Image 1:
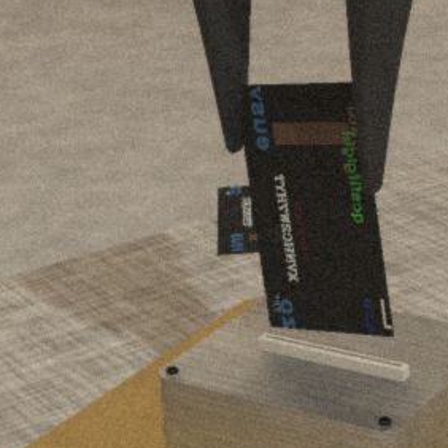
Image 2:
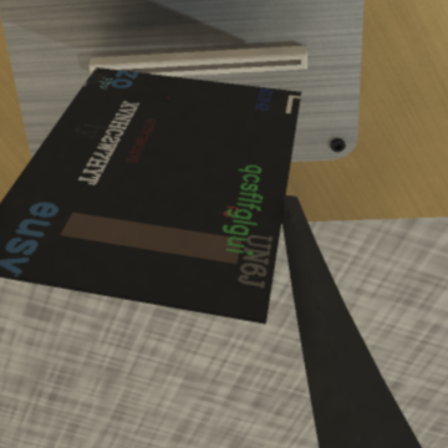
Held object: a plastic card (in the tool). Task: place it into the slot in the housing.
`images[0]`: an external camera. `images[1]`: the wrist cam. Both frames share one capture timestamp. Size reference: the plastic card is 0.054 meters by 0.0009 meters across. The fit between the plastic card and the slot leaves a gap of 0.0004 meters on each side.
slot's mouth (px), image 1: (331, 350)
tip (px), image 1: (330, 331)
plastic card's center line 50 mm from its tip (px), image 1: (310, 188)
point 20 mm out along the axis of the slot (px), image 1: (328, 296)
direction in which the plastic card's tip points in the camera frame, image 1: [0.14, 0.98, 0.13]
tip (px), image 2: (196, 80)
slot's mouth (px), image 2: (197, 67)
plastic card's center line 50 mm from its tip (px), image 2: (153, 181)
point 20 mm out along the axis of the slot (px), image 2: (196, 107)
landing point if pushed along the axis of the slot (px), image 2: (196, 67)
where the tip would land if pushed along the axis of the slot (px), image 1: (331, 350)

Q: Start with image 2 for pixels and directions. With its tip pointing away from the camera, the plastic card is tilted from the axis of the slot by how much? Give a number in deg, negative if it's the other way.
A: 5

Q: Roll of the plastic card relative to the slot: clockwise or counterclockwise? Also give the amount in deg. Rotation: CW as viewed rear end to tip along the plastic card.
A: clockwise, 6 deg

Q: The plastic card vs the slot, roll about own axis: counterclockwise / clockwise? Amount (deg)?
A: clockwise, 6 deg

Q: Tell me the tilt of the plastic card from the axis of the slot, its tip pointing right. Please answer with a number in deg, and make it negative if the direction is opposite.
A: 10

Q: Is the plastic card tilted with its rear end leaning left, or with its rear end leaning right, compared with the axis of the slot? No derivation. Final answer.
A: left
